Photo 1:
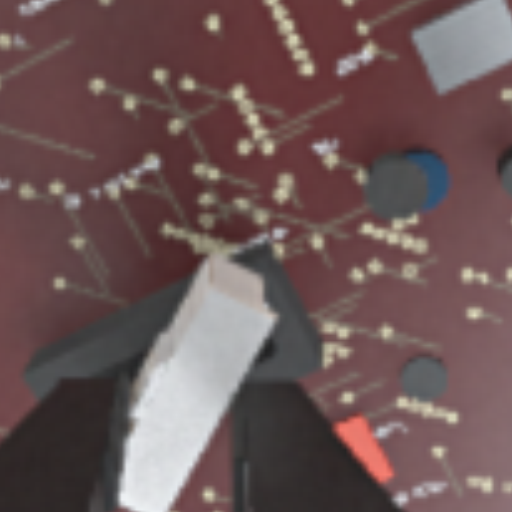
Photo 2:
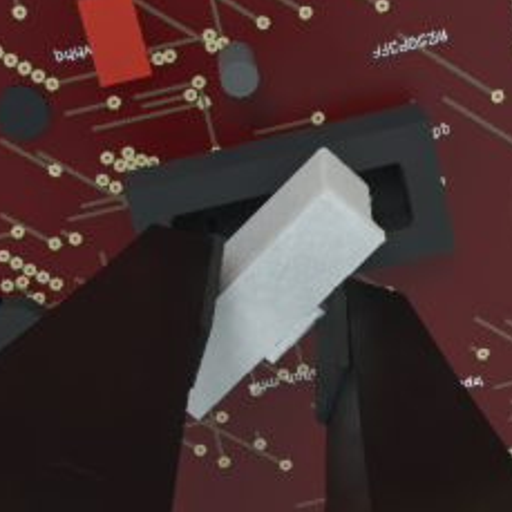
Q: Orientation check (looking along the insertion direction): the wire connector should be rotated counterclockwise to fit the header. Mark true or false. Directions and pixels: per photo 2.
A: False

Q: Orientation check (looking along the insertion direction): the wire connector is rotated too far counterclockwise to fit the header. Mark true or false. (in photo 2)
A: True

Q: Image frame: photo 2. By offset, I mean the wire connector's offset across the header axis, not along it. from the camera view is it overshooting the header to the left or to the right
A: to the left

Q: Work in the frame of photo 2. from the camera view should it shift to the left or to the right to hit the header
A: to the right

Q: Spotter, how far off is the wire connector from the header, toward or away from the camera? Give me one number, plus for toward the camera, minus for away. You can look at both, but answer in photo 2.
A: -1.4 mm

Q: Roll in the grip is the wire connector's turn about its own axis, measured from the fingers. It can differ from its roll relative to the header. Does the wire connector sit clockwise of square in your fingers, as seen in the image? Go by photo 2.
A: Yes

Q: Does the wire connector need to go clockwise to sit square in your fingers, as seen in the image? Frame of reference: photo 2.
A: No

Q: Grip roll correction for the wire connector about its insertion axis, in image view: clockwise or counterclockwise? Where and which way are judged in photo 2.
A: counterclockwise

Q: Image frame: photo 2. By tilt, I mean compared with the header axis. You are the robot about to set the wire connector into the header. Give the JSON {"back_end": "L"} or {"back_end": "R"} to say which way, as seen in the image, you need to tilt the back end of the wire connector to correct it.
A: {"back_end": "R"}

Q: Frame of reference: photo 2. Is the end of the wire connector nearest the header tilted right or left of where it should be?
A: right
